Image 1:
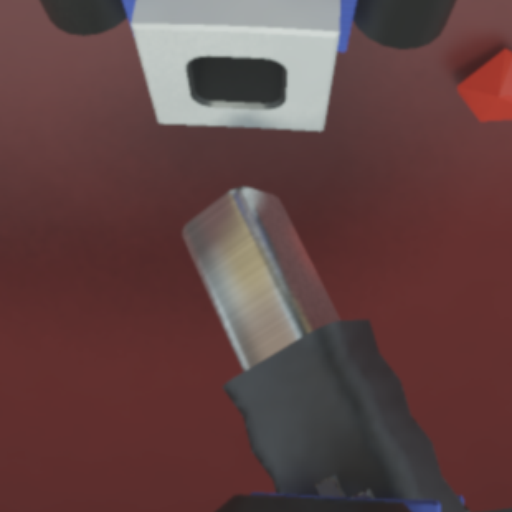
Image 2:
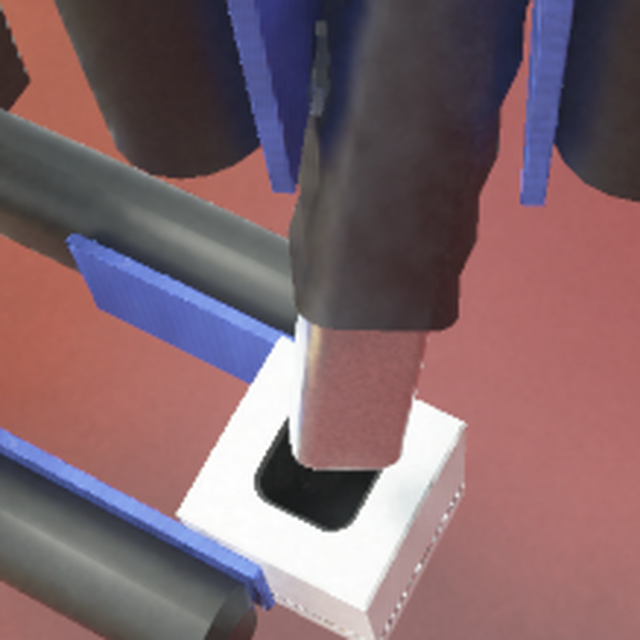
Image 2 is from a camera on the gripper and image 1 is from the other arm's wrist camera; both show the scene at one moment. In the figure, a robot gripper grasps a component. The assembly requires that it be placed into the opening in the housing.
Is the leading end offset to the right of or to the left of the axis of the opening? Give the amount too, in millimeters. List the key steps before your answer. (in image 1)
Leading end at (229, 213), opening at (237, 84)
Gap along the axis ≈ 13.6 mm
Pushed straight in, it lands at (239, 101)
Its miss has a component of 4.0 px to the right
Scale that way ≈ 9.09 px/mm
Offset = 4.0 / 9.09 = 0.4 mm
Answer: 0.4 mm right

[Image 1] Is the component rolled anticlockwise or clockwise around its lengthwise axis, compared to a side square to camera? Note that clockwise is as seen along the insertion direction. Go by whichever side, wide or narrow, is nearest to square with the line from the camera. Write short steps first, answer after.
Across its leading end, its midline runs from (201, 235) to (260, 191)
Square to the camera, that would run from (193, 231) to (266, 196)
So it's rolled about 27° anticlockwise
Answer: Anticlockwise

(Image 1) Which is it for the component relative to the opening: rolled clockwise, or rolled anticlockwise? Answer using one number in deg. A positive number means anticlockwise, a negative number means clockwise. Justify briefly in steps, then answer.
Across its leading end, its midline runs from (201, 235) to (260, 191)
Matched to the opening, that would run from (192, 229) to (266, 198)
So it's rolled about 34° anticlockwise
Answer: 34

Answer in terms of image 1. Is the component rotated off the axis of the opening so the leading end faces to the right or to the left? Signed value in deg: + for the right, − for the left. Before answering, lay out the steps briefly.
Leading end at (229, 213)
30 mm back along its center line: (358, 479)
If it were straight, that would be at (210, 507)
The difference has a component of 144.5 px to the right
At about 10.47 px/mm, that's 144.5 / 10.47 = 13.8 mm
Its rear end leans asin(13.8 / 30) = 27° that way, so its leading end points to the left
Answer: -27

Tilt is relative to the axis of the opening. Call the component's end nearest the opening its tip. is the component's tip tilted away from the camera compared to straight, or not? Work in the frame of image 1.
yes

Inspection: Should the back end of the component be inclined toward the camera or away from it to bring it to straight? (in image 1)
The back end should be inclined 5° away from the camera.

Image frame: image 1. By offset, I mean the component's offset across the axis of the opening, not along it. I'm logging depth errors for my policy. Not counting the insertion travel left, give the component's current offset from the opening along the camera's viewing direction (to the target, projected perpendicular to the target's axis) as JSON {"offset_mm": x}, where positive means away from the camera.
{"offset_mm": 3.6}

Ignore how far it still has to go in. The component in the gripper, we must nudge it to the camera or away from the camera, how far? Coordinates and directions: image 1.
To the camera, 3.6 mm.

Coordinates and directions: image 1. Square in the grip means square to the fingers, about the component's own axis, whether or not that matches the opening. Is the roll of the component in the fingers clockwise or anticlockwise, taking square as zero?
Anticlockwise

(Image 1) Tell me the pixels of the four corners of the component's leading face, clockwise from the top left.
(176, 231), (237, 184), (280, 196), (223, 238)

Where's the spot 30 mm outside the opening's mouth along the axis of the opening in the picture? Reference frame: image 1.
(214, 364)

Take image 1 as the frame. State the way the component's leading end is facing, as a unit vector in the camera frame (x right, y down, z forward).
[-0.43, -0.86, 0.29]

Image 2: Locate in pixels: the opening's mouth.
(320, 467)

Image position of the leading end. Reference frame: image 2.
(343, 431)

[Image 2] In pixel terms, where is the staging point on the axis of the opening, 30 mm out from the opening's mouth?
(279, 329)

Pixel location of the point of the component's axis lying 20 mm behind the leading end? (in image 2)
(378, 230)

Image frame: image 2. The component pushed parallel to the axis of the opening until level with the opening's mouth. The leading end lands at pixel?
(355, 482)

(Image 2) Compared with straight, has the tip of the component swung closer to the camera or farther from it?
closer

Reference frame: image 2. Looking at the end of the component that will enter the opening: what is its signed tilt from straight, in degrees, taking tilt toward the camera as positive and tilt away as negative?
23°

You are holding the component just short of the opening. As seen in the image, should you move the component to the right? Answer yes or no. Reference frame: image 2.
No

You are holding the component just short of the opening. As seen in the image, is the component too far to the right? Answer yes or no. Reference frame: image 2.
Yes
